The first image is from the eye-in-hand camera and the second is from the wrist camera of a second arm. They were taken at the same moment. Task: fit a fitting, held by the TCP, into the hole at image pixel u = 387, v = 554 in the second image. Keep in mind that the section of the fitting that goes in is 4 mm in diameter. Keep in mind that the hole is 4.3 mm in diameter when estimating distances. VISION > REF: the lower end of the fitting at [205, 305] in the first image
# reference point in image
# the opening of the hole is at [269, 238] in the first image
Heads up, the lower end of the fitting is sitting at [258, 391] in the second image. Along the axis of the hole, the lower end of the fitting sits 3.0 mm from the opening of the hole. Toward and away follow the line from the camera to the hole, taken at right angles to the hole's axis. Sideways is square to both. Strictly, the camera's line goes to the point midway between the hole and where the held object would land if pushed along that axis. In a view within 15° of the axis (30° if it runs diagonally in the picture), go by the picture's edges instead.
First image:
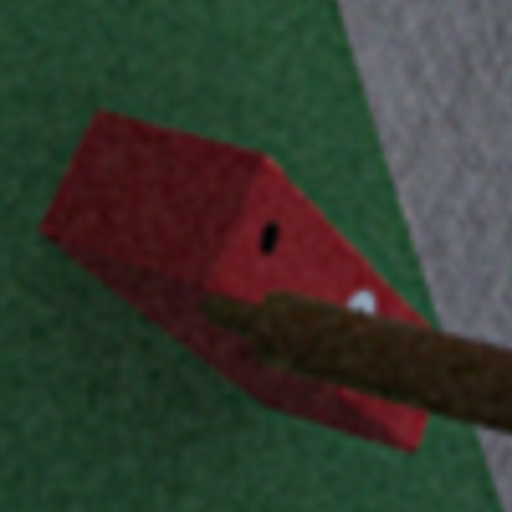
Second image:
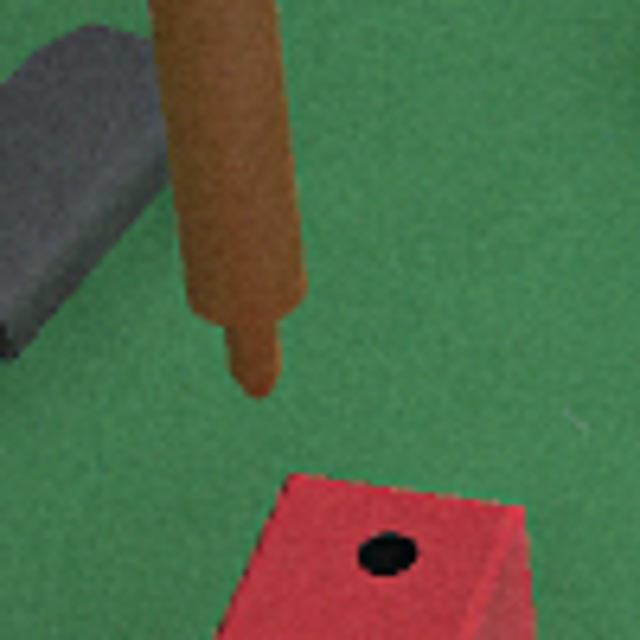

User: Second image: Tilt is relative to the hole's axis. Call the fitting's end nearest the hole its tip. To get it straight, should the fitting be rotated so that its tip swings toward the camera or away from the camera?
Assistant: Away from the camera
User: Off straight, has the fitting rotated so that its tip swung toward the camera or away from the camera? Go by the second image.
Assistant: Toward the camera
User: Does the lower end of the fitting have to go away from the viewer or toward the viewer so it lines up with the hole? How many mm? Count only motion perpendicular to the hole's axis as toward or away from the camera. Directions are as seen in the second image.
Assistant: toward, 16 mm
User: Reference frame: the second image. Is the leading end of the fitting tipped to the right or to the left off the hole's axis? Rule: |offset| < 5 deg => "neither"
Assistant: neither
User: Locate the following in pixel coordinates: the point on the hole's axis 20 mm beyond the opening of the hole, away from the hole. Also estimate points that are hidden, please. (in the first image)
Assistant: [410, 276]
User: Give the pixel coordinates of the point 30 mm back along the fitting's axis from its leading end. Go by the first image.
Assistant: [429, 370]
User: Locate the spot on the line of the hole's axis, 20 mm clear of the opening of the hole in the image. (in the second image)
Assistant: [362, 352]
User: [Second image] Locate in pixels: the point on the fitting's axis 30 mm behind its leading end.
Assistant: [219, 64]
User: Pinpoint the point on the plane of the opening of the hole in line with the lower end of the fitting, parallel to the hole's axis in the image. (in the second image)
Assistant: [262, 419]
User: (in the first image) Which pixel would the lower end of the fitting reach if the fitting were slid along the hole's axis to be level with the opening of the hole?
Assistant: [184, 299]
